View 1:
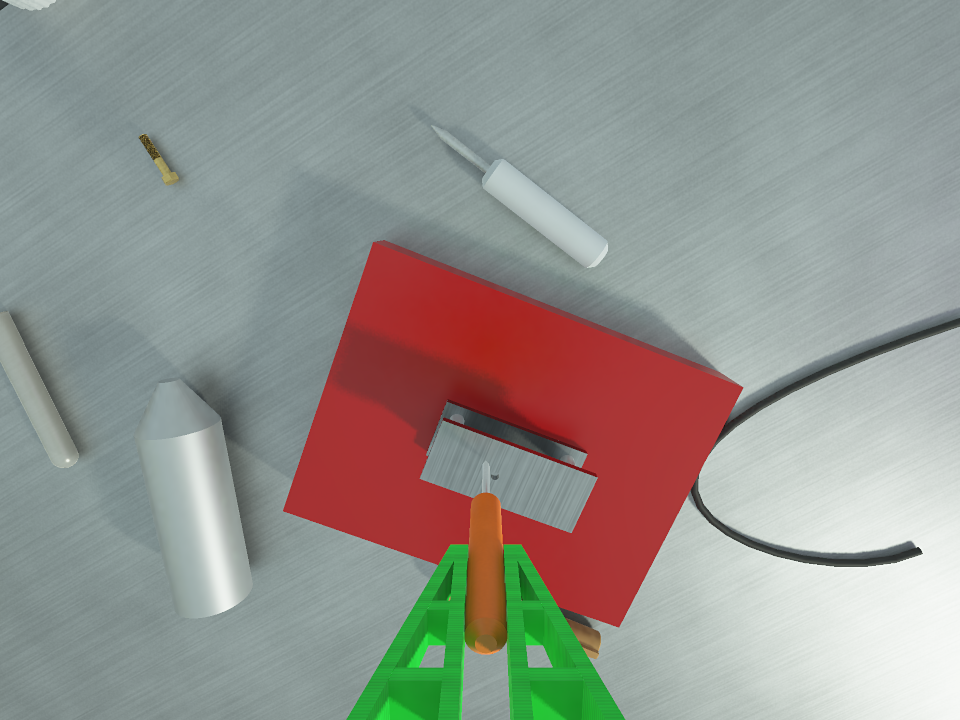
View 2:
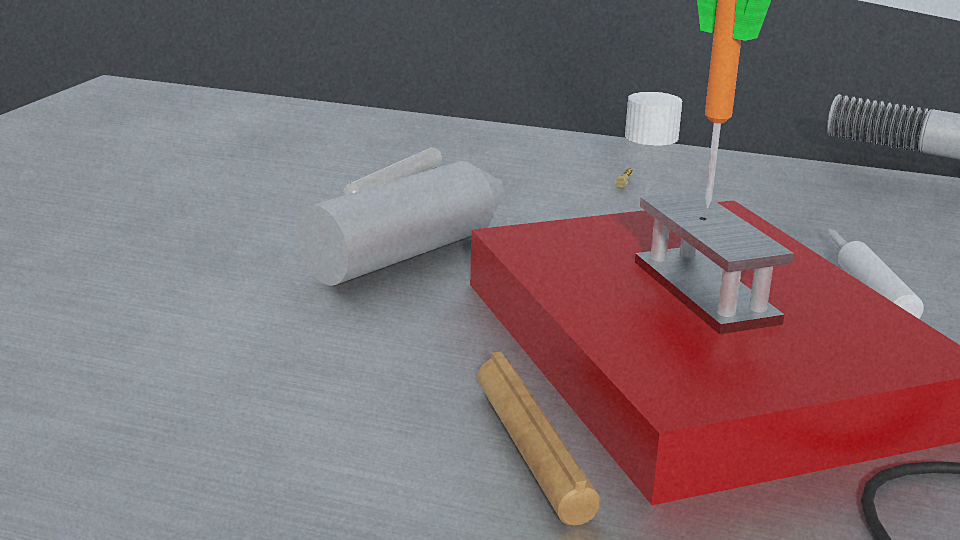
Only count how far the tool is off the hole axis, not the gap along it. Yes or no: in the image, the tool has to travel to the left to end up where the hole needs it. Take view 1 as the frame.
No

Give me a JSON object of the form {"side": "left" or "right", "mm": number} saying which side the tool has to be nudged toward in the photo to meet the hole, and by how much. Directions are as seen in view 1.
{"side": "right", "mm": 2.8}

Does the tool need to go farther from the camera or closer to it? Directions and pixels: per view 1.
Farther from the camera, by 5.5 mm.
